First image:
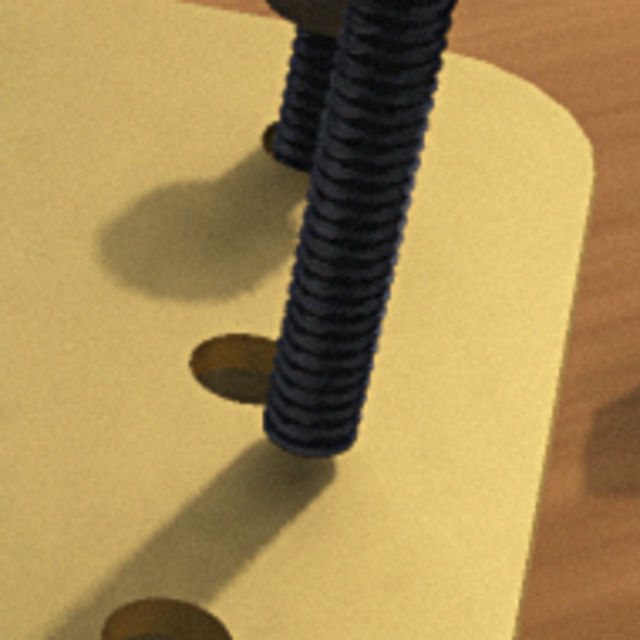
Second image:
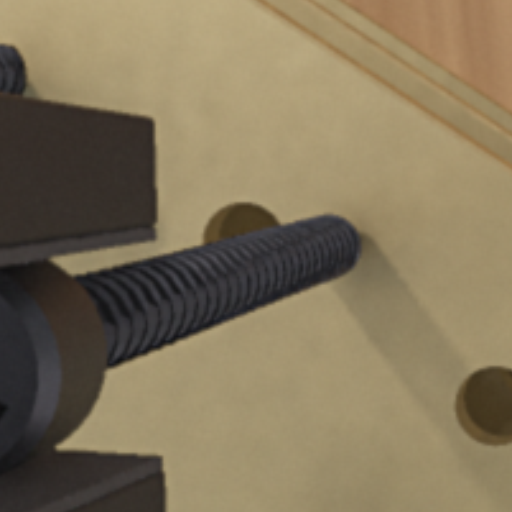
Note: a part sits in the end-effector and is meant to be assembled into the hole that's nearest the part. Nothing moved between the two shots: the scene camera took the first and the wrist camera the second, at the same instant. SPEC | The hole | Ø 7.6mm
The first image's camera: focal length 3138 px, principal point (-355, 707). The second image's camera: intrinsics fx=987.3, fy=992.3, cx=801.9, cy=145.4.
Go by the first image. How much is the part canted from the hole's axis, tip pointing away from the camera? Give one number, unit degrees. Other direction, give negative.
0.0
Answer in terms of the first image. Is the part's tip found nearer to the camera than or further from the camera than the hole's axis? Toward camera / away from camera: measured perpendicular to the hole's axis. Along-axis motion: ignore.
nearer
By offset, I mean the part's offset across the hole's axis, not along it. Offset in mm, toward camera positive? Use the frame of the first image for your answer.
7.3 mm
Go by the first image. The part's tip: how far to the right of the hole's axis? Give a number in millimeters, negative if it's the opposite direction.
4.4
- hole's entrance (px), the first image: (249, 368)
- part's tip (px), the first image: (308, 431)
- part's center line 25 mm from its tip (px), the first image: (385, 75)
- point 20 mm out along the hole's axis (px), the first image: (302, 95)
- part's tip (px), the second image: (331, 245)
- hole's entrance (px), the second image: (244, 242)
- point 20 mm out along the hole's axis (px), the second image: (95, 281)
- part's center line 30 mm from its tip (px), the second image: (110, 316)
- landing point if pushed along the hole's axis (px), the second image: (337, 243)
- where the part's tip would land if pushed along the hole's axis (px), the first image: (304, 450)
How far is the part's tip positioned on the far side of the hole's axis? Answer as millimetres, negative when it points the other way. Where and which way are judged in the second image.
-8.2
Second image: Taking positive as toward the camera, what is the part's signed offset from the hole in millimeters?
+8.2 mm
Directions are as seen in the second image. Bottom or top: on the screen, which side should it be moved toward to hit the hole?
top
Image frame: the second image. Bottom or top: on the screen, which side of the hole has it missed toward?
bottom
